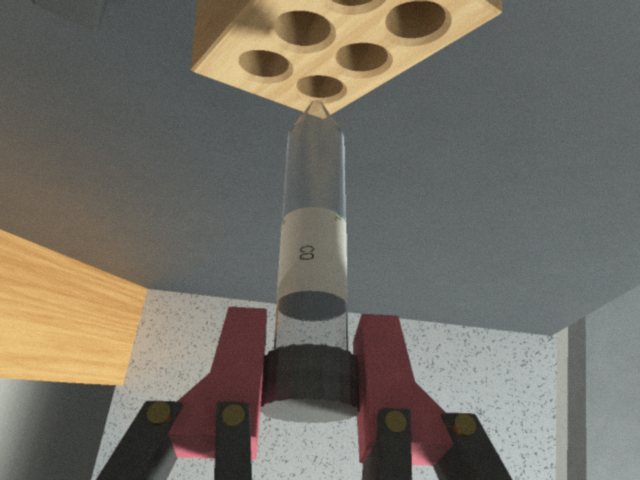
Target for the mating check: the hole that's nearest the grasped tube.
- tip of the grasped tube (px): (316, 105)
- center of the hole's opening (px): (302, 33)
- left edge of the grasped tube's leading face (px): (309, 104)
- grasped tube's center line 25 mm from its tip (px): (315, 156)
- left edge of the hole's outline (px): (273, 31)
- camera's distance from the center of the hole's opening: 19.3 cm
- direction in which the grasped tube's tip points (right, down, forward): [0.02, -0.84, 0.54]
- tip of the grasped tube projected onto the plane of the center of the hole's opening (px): (319, 38)
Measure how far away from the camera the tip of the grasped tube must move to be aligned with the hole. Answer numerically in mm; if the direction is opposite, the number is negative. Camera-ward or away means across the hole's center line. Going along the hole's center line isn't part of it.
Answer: -2
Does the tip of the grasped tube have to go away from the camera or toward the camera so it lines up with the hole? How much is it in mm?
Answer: 2 mm toward
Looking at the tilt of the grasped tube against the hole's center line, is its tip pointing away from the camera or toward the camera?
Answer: away
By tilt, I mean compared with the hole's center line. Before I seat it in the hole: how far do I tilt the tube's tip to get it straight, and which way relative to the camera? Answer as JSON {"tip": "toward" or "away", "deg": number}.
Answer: {"tip": "toward", "deg": 21.1}
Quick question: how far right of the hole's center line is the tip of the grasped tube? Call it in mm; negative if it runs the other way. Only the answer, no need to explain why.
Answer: 6
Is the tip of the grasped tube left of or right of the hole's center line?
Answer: right
